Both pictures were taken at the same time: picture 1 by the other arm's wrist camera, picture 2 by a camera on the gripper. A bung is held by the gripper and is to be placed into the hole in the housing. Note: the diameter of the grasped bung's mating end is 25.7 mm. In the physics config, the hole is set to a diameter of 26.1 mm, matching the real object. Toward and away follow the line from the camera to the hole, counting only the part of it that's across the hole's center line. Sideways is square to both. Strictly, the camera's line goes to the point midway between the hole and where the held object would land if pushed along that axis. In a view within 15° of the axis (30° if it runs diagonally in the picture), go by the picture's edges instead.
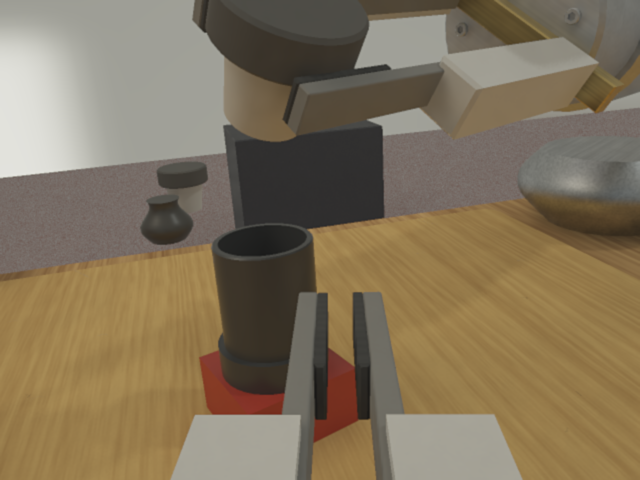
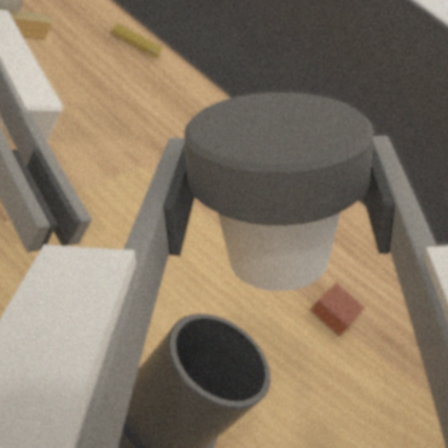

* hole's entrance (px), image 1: (262, 239)
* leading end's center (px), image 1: (263, 115)
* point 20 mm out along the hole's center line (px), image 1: (255, 172)
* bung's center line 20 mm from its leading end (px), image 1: (281, 46)
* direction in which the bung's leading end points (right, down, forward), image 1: [-0.28, 0.65, 0.70]
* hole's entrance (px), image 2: (221, 358)
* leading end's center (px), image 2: (279, 259)
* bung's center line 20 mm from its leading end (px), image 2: (278, 180)
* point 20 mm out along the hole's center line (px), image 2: (263, 313)
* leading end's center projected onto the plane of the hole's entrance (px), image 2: (200, 350)
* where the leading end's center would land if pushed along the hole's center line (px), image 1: (275, 244)
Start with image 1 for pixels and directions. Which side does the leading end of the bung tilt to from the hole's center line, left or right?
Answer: left
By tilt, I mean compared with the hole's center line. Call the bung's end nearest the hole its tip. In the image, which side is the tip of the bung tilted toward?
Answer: Left
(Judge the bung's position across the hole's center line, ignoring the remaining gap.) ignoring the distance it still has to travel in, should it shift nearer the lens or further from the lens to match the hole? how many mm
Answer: further from the lens, 4.9 mm
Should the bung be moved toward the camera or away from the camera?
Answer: away from the camera
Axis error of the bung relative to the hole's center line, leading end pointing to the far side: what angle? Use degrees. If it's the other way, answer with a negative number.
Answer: +29
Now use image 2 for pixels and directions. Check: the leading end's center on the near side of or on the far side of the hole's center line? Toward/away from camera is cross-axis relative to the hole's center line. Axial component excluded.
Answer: near side
